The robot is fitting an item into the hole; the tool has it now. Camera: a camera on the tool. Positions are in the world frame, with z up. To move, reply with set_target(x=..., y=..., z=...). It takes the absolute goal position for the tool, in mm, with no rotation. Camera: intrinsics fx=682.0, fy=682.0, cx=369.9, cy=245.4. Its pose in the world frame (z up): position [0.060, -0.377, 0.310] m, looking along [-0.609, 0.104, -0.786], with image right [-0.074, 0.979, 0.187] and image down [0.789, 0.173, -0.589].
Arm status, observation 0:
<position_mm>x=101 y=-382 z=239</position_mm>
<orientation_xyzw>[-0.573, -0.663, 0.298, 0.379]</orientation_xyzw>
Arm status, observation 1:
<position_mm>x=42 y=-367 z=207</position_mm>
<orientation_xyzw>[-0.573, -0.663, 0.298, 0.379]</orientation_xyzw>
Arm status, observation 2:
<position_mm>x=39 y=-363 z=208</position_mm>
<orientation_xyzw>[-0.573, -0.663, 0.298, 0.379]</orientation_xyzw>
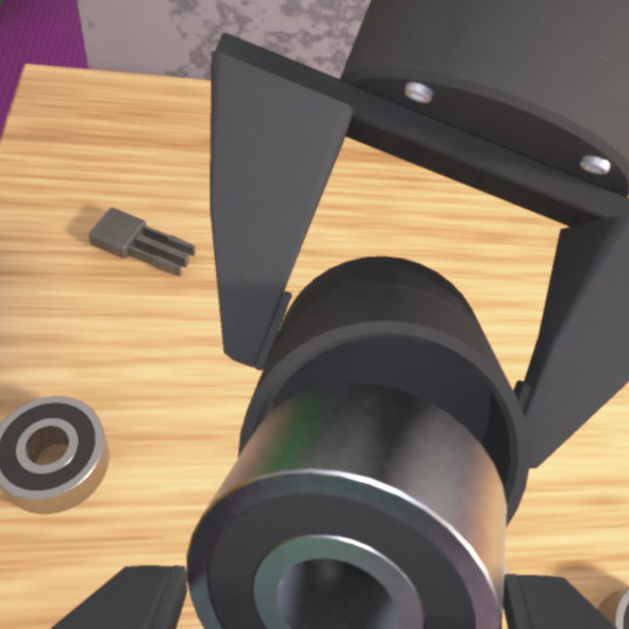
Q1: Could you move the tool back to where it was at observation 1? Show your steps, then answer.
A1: Now at x=39 y=-363 z=208
Move by x=3 y=-4 z=-1
x: 39 + 3 = 42
y: -363 - 4 = -367
z: 208 - 1 = 207
=> set_target(x=42, y=-367, z=207)
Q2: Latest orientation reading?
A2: [-0.573, -0.663, 0.298, 0.379]
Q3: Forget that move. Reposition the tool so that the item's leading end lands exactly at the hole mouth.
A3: set_target(x=31, y=-361, z=205)
